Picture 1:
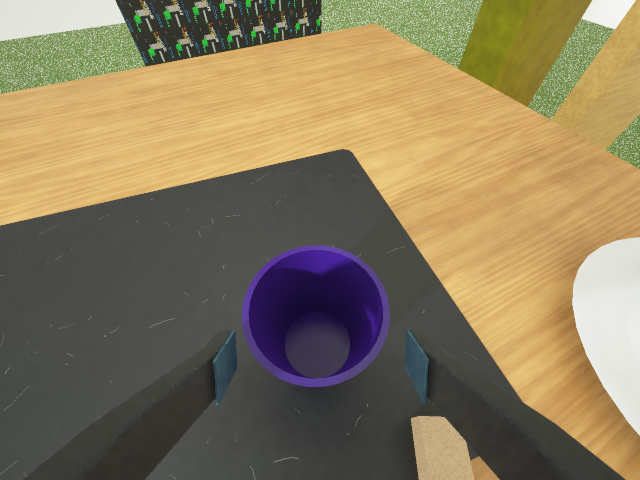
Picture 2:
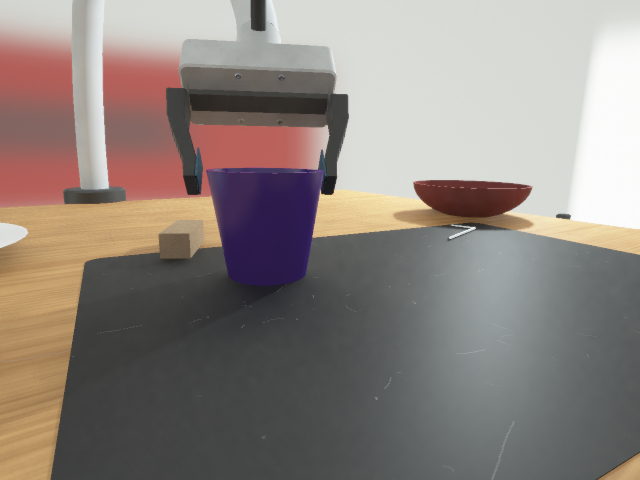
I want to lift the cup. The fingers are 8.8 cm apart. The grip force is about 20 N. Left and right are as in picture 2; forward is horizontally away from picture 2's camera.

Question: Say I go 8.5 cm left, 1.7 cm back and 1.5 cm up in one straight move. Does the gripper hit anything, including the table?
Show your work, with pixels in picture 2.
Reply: Path of the gripper's tip: (262, 185) to (130, 163)
Height above the table: 6.0 cm to 7.5 cm
After 0.6 cm, a finger hits the cup at (316, 174).
Answer: Yes
